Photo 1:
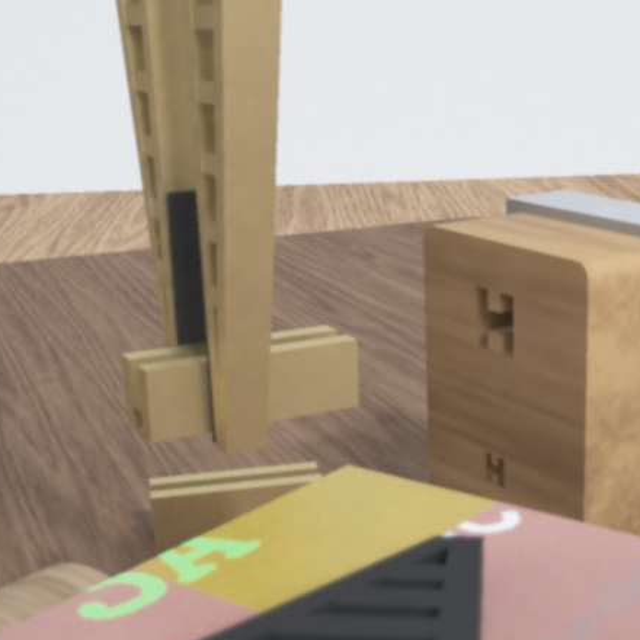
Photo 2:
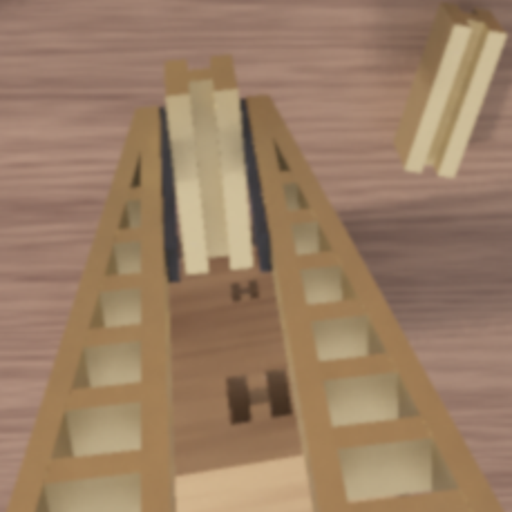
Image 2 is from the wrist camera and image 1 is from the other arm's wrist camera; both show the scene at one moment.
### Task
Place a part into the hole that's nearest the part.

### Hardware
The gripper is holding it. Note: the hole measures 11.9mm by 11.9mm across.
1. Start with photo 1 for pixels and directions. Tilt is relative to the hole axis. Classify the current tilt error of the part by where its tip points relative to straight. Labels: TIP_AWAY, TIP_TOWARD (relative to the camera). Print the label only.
TIP_TOWARD

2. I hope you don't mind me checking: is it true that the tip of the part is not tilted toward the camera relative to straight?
No

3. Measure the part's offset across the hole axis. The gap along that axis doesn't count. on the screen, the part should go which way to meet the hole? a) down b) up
b

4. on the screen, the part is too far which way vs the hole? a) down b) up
a

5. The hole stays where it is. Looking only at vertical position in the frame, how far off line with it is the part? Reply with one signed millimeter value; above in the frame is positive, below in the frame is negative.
-2 mm

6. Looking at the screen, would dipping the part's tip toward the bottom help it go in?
No

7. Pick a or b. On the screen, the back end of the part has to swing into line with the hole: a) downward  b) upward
a

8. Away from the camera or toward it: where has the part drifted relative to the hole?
Toward it

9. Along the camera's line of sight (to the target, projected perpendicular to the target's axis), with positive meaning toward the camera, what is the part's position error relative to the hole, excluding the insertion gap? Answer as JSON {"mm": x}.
{"mm": 2}

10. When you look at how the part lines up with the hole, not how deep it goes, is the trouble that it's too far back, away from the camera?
No
